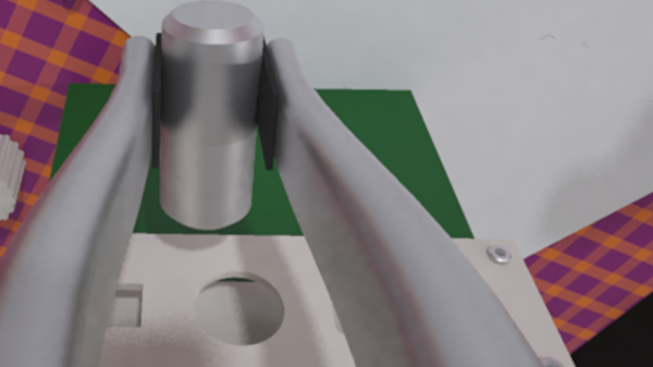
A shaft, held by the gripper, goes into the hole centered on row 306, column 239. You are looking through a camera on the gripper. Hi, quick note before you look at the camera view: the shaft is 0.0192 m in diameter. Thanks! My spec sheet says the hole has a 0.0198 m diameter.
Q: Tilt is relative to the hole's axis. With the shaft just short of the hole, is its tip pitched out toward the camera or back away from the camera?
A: Out toward the camera

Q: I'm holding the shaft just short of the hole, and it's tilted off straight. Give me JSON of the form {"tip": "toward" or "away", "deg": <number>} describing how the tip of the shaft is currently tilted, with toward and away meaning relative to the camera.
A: {"tip": "toward", "deg": 9.2}

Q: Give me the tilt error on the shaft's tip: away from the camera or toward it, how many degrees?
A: Toward the camera, 9.2°

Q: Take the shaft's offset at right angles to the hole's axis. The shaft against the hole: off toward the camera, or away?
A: away

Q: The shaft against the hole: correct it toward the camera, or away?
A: toward the camera

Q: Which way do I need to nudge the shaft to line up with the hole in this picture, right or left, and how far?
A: Right, 8.8 mm
